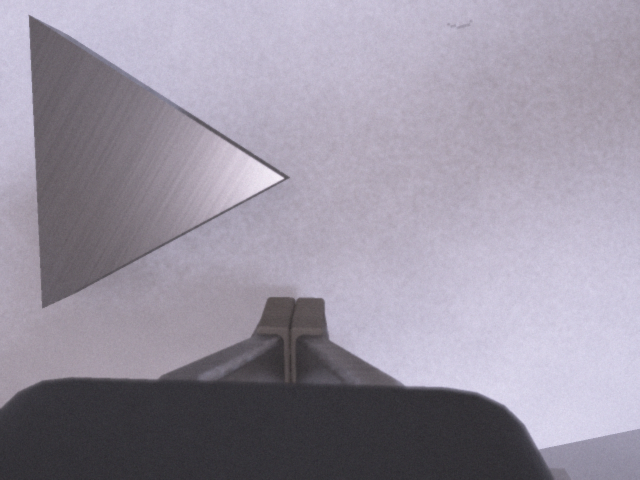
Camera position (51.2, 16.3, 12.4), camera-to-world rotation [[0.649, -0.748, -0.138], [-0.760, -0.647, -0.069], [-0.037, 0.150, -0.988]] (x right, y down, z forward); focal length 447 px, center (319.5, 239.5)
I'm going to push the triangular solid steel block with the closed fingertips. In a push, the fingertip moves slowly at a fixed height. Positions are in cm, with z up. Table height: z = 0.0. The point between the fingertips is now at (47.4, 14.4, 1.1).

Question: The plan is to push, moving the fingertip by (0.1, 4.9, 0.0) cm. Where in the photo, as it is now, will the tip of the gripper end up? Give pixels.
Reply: (153, 204)

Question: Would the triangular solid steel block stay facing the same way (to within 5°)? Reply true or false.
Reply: true

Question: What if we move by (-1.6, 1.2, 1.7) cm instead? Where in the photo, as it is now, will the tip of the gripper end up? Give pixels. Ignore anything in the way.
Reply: (204, 374)

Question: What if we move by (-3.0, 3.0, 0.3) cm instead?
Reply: (131, 344)

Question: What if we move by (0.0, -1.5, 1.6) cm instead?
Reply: (339, 394)
